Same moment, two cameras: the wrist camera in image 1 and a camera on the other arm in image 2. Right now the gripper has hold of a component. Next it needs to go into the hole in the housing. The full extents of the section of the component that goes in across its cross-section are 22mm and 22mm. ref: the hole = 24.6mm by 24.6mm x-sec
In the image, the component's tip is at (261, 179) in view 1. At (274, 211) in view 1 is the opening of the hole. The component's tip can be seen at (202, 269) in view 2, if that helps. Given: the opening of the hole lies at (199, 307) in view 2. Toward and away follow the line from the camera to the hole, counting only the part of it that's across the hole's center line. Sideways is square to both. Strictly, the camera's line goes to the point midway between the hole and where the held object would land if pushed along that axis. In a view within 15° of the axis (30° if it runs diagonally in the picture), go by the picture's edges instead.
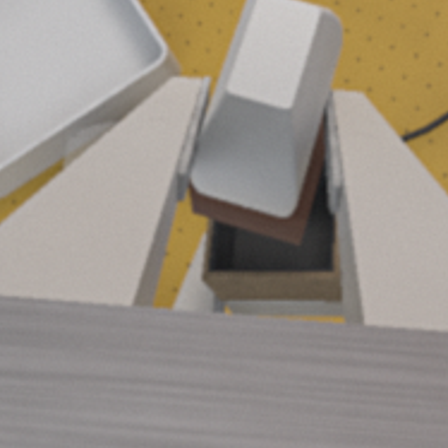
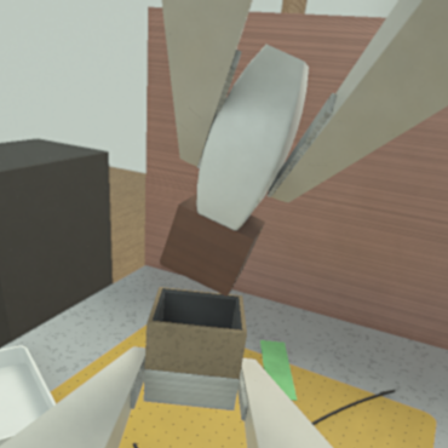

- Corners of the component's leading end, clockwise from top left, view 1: (227, 119), (324, 147), (297, 243), (195, 213)
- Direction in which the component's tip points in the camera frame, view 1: [-0.05, 0.41, 0.91]
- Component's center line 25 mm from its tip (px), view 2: (234, 189)
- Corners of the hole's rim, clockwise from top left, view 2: (164, 289), (236, 297), (239, 328), (155, 319)
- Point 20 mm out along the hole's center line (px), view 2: (205, 244)
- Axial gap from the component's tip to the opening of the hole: 11.9 mm
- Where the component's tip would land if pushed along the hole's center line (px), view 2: (198, 305)
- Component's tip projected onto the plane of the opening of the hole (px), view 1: (274, 202)

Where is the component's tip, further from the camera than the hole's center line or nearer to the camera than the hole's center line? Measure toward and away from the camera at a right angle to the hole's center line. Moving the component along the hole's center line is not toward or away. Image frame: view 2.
Further

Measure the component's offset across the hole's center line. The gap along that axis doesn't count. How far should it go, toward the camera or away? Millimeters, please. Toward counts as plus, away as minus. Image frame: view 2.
+2.0 mm

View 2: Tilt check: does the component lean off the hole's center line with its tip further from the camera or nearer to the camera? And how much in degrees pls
5° further

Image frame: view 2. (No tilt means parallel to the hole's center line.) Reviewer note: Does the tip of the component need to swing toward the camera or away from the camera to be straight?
The tip needs to swing 5° toward the camera.

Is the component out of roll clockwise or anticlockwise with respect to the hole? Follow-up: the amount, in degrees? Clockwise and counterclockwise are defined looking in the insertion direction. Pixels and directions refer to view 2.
13° clockwise

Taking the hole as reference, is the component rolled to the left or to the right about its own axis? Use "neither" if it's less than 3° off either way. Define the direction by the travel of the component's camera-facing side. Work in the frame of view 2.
Left

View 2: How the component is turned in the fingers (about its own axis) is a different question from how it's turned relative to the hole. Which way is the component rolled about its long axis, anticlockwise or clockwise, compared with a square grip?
Clockwise
